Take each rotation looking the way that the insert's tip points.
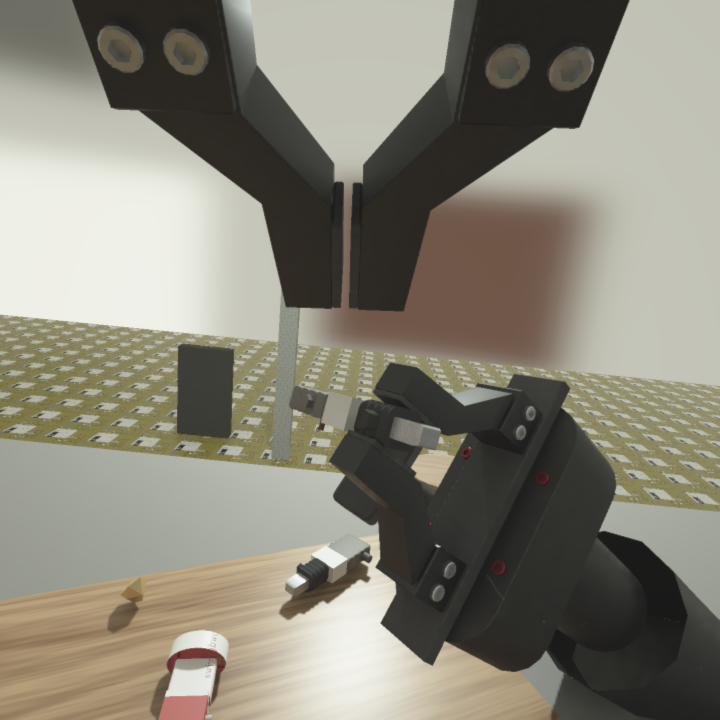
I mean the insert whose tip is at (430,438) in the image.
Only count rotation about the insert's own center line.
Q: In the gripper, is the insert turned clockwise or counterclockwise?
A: Clockwise

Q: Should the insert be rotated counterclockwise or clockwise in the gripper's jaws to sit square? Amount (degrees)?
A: Counterclockwise, 20°
